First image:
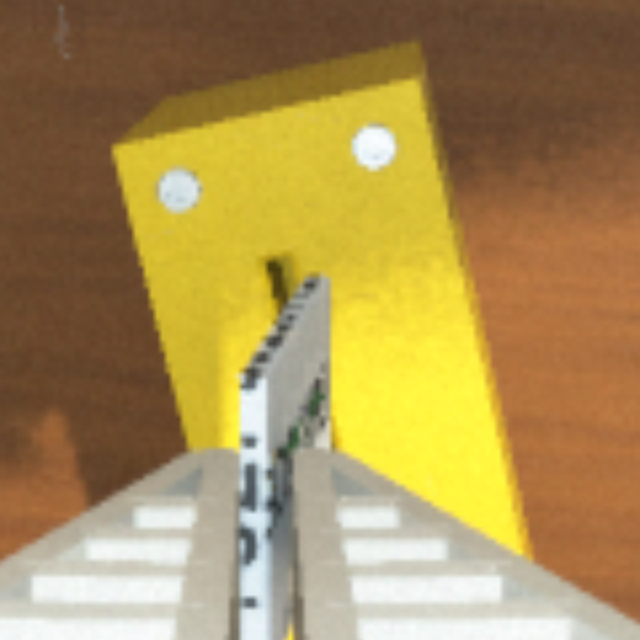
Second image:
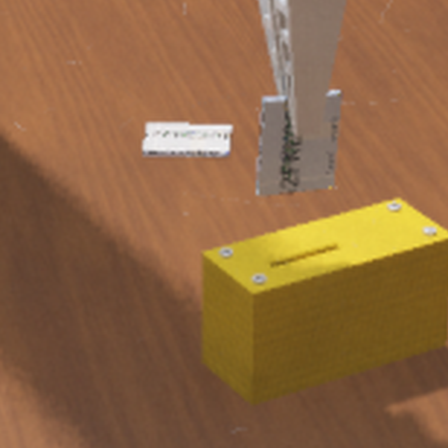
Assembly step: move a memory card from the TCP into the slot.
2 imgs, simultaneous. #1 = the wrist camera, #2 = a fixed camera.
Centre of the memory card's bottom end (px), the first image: (318, 407)
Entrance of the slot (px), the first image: (305, 378)
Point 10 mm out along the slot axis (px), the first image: (298, 406)
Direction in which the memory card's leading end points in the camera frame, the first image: [0.17, -0.22, 0.96]
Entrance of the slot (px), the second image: (305, 254)
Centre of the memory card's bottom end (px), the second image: (294, 191)
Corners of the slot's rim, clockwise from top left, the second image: (269, 262), (336, 243), (341, 246), (273, 265)
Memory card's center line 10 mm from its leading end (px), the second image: (297, 161)
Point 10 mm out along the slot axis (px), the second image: (306, 224)
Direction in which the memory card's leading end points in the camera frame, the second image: [-0.05, 0.77, 0.64]
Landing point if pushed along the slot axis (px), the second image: (293, 252)
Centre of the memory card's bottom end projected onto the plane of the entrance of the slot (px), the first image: (330, 349)
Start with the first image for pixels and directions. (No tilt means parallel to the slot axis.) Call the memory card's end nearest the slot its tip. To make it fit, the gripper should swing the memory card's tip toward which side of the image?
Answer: Left
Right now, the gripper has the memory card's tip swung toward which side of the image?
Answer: Right
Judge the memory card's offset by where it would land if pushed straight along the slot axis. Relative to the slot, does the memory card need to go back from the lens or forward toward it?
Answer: Back from the lens, 3.5 mm.
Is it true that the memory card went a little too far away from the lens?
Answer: No
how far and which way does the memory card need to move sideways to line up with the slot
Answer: 1.8 mm left
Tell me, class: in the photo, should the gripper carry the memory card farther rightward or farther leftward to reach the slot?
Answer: It should carry it farther leftward.
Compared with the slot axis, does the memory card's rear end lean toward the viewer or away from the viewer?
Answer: Away
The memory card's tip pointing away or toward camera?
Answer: toward
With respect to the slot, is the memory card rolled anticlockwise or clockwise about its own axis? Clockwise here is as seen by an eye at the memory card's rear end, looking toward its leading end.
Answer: Clockwise
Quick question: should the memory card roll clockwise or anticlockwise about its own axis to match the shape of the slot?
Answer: Anticlockwise
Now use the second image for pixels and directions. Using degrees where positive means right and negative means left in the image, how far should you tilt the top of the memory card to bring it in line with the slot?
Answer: -3°
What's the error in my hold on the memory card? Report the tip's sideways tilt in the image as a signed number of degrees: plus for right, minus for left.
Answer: -3°
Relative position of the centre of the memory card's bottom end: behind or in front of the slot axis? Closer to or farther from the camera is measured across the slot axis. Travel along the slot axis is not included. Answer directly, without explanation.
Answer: Behind
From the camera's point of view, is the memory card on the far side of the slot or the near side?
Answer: The far side
